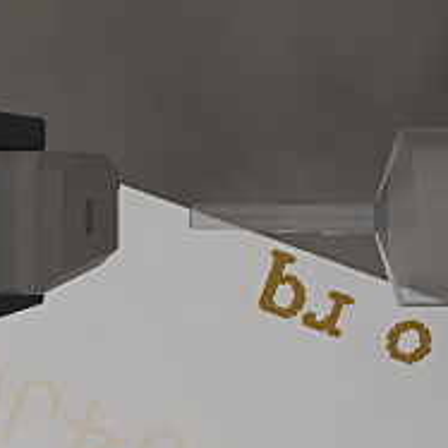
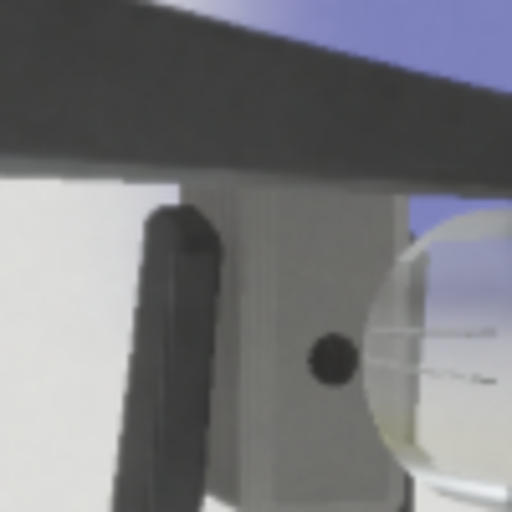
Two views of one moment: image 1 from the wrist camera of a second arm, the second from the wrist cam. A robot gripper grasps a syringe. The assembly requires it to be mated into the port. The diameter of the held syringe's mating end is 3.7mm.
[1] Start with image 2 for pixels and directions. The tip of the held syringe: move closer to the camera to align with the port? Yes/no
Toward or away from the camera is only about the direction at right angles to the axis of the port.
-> No
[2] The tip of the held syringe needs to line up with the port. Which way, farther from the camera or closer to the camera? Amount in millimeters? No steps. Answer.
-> Farther, 0.7 mm
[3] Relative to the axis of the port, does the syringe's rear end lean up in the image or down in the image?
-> Up
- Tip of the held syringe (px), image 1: (189, 216)
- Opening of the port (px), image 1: (89, 217)
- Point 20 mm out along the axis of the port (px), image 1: (262, 220)
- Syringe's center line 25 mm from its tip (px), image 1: (404, 218)
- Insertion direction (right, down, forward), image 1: [-0.96, -0.01, 0.29]
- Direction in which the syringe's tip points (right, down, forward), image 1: [-0.97, 0.00, 0.25]
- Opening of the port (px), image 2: (333, 360)
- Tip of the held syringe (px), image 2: (379, 346)
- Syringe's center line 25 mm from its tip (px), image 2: (507, 359)
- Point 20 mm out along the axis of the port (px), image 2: (420, 383)
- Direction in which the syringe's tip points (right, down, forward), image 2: [-0.49, 0.01, 0.87]
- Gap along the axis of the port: 11.5 mm
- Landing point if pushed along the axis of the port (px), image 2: (332, 335)
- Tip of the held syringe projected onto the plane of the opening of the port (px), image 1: (93, 214)
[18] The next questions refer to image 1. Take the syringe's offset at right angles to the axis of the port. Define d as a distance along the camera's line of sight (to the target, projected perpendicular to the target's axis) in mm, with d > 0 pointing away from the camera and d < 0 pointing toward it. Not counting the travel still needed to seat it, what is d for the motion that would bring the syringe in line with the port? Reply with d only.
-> -2.1
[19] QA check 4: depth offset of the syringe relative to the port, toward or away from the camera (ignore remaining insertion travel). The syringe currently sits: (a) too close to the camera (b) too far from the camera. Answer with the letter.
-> b
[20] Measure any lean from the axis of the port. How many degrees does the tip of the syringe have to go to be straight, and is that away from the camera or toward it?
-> 2.7°, away from the camera
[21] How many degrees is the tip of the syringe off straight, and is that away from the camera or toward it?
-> 2.7°, toward the camera
